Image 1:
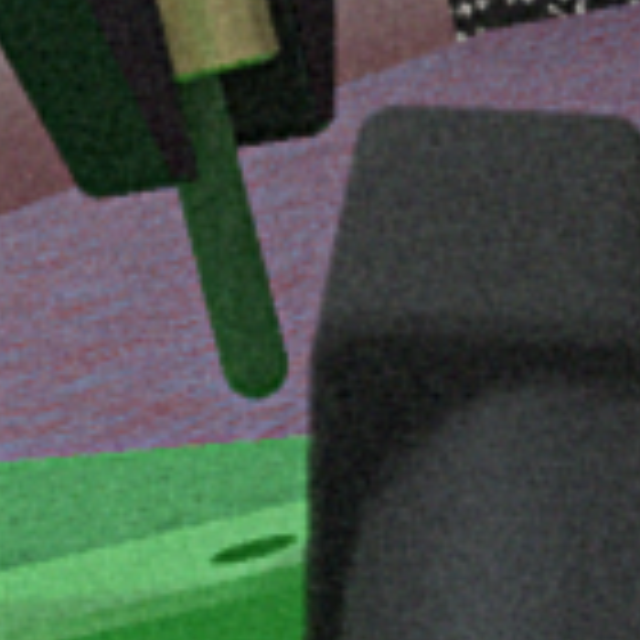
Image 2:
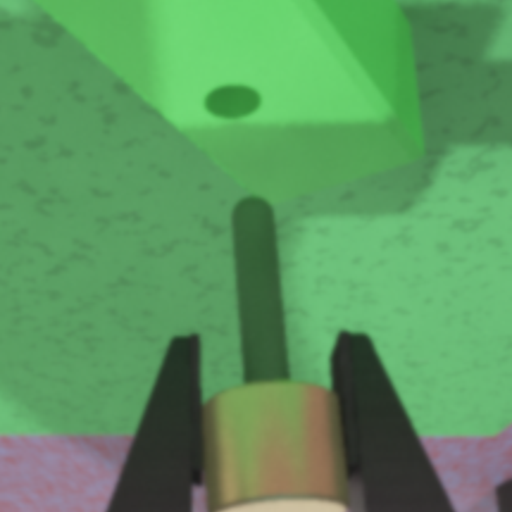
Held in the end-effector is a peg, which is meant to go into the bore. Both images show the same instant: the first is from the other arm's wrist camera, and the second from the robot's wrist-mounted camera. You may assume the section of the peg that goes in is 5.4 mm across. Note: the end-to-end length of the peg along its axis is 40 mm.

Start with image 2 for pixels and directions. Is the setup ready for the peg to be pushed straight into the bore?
Not yet. Shift the peg 1.8 mm left and 3.3 mm to the near side. Then guide it straight in.
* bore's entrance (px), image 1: [253, 549]
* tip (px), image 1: [263, 397]
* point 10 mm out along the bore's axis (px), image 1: [223, 431]
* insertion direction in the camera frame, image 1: [0.22, 0.97, 0.12]
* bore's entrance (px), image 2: [232, 102]
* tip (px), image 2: [251, 199]
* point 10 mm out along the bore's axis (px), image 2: [235, 172]
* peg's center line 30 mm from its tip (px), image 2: [271, 431]
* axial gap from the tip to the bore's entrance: 11.9 mm
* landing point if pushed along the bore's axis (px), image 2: [247, 116]
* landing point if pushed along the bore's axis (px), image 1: [298, 538]
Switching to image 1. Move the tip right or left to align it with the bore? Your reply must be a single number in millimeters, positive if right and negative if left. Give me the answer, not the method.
-3.7
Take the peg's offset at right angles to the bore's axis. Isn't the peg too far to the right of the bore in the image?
Yes
